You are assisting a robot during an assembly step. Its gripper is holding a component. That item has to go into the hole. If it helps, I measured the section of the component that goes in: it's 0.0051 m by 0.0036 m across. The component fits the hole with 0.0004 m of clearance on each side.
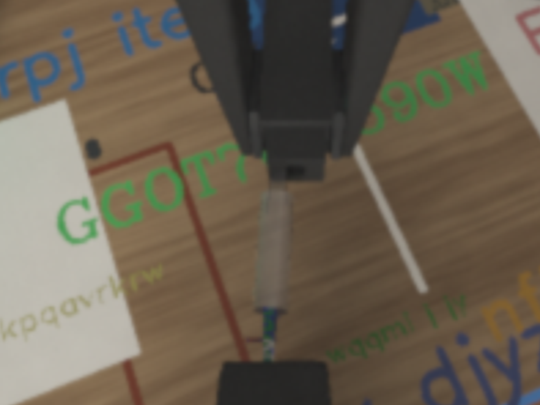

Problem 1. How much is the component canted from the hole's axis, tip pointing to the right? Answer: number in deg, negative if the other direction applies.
+1

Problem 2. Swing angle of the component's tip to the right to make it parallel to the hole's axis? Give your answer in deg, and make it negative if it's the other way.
-1

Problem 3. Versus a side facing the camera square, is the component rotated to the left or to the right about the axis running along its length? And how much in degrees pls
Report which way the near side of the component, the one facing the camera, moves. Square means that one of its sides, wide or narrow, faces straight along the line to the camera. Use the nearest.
Hard to tell from this view: somewhere between 36° left and 16° right. I'd look again from closer, or from another side.

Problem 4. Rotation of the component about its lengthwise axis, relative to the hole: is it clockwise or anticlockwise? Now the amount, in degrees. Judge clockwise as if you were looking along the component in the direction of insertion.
Can't tell exactly from this view: somewhere between 32° clockwise and 21° anticlockwise. A closer look or another angle would help.

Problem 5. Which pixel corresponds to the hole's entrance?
(296, 170)

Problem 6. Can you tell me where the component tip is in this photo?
(278, 172)

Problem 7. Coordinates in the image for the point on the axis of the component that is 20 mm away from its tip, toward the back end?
(273, 266)

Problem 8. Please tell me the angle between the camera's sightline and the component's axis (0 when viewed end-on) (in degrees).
66°

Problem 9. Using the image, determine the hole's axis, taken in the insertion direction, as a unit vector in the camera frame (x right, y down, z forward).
[0.03, -0.92, 0.40]

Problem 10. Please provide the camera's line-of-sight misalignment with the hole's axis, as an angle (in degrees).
69°

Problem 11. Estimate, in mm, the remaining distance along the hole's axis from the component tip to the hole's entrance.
0.3 mm

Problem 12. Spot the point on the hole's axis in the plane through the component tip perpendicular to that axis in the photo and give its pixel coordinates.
(296, 171)

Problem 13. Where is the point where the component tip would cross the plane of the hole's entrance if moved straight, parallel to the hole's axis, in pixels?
(278, 171)
